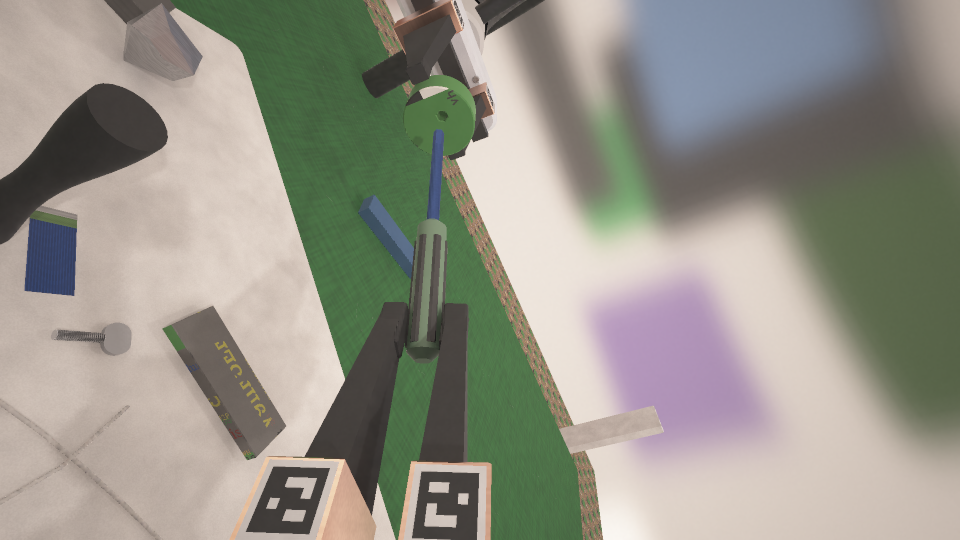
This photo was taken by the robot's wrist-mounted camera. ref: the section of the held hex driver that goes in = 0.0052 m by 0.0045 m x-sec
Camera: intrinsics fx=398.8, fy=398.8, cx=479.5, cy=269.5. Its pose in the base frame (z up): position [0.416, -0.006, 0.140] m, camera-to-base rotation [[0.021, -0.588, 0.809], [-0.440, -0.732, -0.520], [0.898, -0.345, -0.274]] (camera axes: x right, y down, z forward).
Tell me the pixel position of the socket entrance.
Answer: (442, 116)

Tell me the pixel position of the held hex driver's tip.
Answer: (438, 132)

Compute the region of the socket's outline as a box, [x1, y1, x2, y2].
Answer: [436, 111, 447, 121]

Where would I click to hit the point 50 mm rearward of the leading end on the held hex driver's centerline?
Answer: (433, 214)

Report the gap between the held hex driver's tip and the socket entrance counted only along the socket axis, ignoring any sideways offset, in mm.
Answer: 18 mm

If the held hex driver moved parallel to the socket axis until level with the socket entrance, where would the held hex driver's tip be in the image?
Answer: (442, 116)

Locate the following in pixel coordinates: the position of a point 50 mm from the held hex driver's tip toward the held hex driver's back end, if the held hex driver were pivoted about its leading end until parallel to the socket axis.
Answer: (426, 191)

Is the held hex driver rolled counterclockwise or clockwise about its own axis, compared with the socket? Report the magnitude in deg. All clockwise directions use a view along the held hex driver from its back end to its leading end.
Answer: Clockwise, 1°

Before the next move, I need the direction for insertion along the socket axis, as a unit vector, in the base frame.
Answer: [0.99, 0.14, 0.07]

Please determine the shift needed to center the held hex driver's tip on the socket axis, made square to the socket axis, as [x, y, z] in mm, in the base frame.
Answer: [0.0, 0.2, 0.0]

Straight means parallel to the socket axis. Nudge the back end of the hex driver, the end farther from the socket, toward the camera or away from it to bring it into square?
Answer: Toward the camera

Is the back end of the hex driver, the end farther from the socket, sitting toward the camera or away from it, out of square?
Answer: Away from it

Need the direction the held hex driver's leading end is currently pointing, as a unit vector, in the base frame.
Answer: [0.92, 0.37, 0.16]
